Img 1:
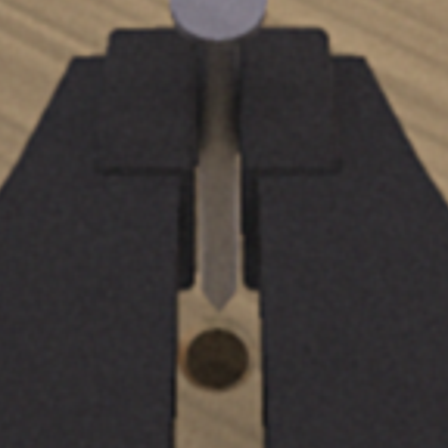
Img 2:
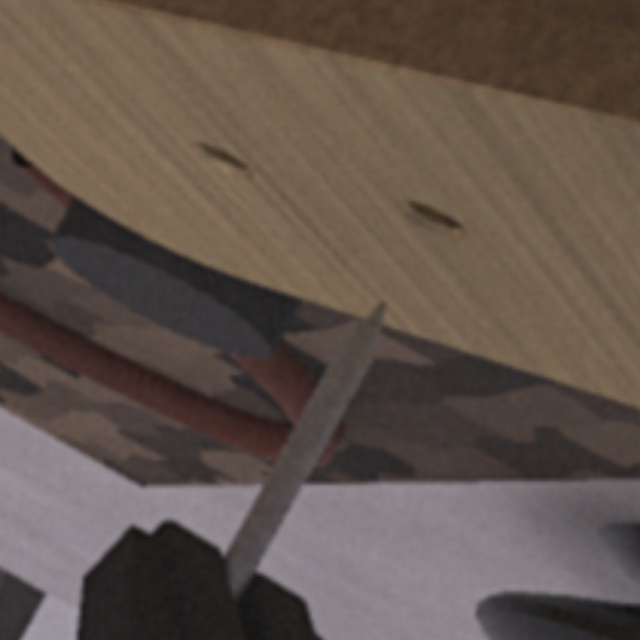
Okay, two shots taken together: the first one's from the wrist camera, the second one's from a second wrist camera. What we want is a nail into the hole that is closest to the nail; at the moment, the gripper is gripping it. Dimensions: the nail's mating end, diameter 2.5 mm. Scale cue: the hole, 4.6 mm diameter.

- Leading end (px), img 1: (219, 310)
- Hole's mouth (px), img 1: (217, 354)
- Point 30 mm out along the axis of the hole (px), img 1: (217, 145)
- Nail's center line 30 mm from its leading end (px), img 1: (218, 85)
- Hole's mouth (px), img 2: (432, 220)
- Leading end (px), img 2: (384, 302)
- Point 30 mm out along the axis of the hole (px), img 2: (233, 577)
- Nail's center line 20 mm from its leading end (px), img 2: (252, 540)
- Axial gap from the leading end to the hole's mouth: 7.0 mm
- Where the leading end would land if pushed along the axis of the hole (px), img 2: (430, 219)
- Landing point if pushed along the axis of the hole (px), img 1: (218, 354)

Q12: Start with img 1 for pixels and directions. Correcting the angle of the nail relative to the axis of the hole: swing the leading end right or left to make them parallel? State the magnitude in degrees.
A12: 0°
